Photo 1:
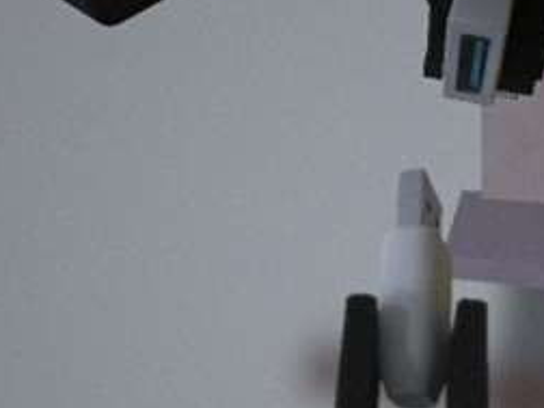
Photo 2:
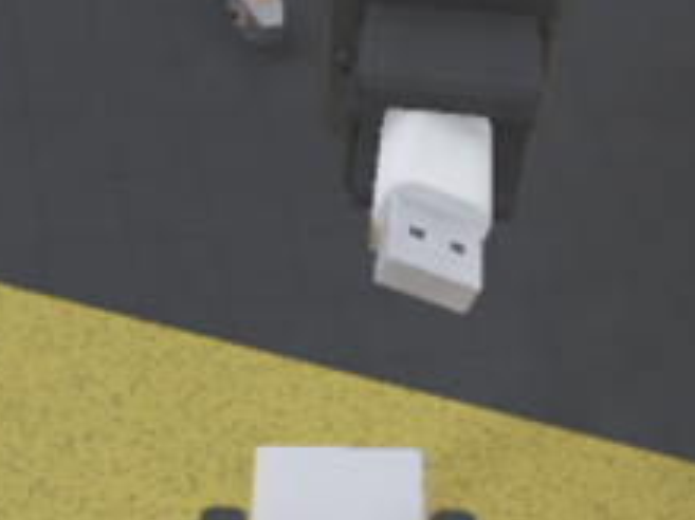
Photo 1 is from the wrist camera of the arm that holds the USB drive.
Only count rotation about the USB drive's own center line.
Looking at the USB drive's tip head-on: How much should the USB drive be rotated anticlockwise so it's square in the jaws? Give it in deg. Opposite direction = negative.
18.3
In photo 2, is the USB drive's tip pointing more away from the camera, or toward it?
Toward
